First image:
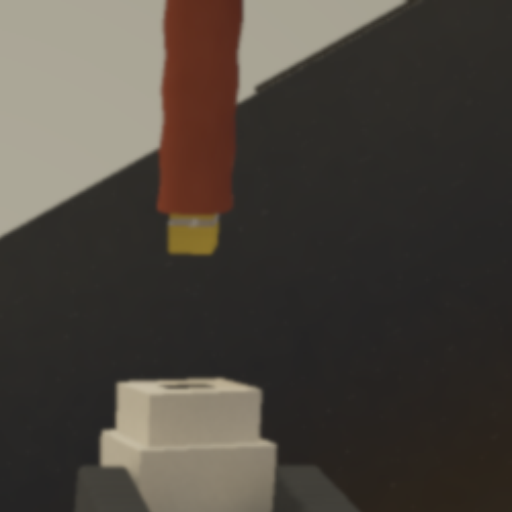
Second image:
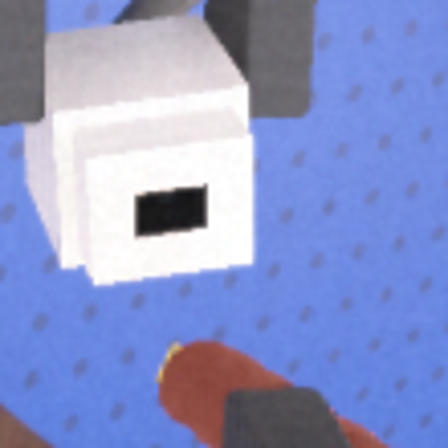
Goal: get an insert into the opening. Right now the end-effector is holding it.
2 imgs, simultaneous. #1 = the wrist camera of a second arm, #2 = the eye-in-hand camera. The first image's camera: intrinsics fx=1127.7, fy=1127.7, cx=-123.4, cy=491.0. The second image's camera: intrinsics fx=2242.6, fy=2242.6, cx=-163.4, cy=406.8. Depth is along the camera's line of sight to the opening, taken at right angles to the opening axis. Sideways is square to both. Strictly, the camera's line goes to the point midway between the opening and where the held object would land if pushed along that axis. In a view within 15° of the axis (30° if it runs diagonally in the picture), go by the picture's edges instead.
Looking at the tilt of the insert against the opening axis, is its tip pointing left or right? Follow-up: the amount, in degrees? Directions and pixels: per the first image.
0°
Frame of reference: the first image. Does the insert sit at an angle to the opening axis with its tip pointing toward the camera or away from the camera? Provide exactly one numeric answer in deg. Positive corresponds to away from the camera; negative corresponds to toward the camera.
17
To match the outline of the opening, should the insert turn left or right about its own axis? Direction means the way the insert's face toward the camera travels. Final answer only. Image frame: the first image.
right
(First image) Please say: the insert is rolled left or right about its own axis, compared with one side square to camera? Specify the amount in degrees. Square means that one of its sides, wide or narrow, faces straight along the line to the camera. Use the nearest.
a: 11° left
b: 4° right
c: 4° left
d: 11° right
a
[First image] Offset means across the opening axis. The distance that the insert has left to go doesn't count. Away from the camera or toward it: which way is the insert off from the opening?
away
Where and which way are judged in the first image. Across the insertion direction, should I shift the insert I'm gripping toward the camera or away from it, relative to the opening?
I should shift it toward the camera.
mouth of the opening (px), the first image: (187, 386)
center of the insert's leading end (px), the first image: (192, 249)
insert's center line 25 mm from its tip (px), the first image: (202, 38)
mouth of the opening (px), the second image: (171, 211)
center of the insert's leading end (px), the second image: (191, 373)
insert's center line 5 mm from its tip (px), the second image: (212, 388)
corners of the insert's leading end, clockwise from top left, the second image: (171, 342), (229, 367), (211, 405), (153, 380)
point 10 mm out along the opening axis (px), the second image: (200, 266)
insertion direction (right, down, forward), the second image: [-0.10, -0.51, 0.85]
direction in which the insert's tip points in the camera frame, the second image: [-0.17, -0.24, 0.96]
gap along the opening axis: 16.6 mm
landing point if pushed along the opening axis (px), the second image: (145, 277)
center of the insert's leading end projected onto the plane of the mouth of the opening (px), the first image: (187, 380)
